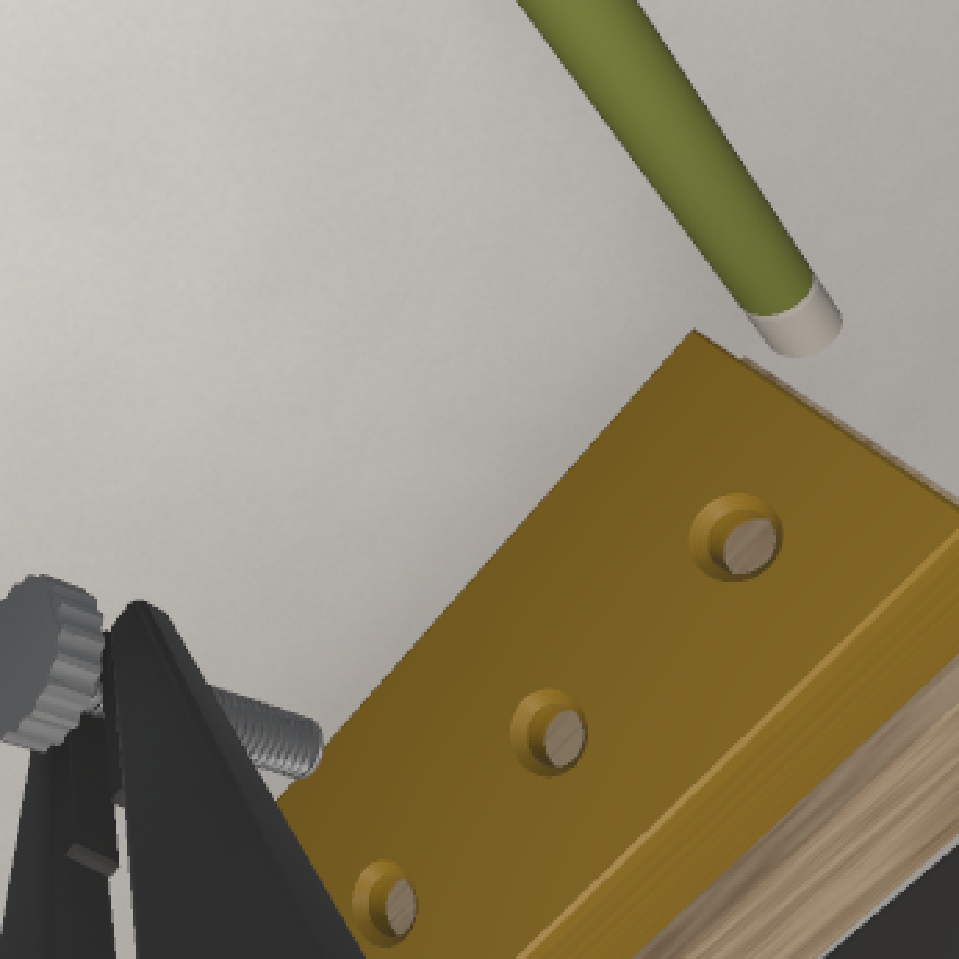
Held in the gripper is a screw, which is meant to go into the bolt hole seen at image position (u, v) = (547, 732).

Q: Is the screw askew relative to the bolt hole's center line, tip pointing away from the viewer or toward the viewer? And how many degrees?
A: 5° toward
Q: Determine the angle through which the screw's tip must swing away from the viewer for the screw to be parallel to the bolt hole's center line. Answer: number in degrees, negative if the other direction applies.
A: 5
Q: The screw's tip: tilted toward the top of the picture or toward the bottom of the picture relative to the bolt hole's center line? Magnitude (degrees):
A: 1° down
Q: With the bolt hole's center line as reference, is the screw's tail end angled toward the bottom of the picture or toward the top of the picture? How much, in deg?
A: 1° up
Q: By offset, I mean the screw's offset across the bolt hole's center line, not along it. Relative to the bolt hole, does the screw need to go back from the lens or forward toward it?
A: Forward toward the lens, 9.5 mm.
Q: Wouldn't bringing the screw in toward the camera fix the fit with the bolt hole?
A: Yes
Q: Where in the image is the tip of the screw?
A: (303, 748)
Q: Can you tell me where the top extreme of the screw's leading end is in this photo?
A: (312, 719)
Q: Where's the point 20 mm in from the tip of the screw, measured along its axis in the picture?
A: (137, 694)
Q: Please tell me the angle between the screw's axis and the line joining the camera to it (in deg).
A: 49
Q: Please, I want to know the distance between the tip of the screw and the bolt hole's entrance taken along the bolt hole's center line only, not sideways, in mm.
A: 22.5
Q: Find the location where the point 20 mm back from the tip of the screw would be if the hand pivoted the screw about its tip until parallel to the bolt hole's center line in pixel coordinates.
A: (147, 702)
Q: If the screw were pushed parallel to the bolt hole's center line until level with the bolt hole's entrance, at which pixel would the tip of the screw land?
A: (450, 792)
